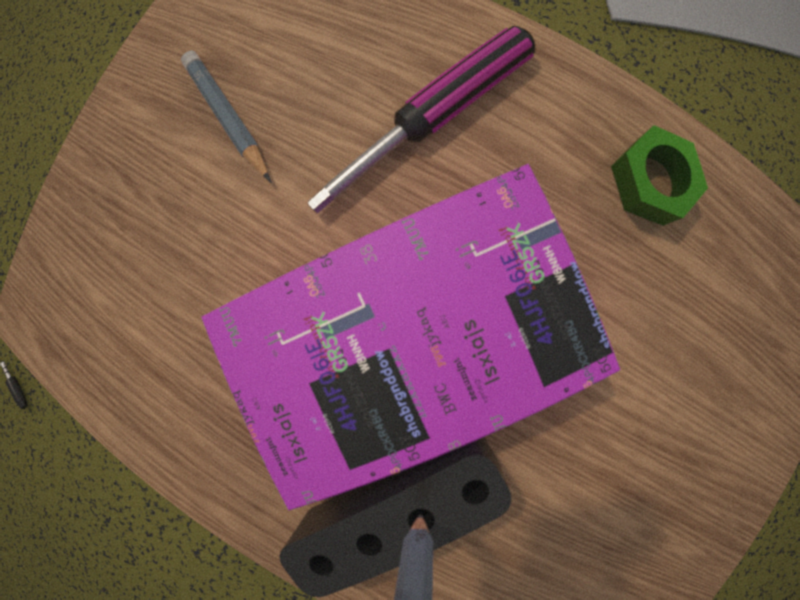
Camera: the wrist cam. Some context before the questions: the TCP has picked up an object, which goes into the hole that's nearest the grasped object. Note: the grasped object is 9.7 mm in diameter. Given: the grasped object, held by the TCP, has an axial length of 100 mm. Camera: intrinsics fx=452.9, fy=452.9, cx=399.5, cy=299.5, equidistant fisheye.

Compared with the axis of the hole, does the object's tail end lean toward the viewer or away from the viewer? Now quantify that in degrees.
3° toward
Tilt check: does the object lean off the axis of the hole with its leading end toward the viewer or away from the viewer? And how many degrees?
3° away
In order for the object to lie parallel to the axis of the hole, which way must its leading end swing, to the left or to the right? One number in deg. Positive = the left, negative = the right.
0
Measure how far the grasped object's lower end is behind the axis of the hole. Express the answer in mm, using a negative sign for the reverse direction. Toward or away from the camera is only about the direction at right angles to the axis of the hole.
-4
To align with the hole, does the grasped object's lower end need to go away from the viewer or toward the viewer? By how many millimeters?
4 mm away
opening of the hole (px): (421, 520)
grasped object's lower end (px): (420, 515)
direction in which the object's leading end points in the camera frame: [0.07, 0.08, 0.99]
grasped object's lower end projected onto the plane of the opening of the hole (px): (420, 510)
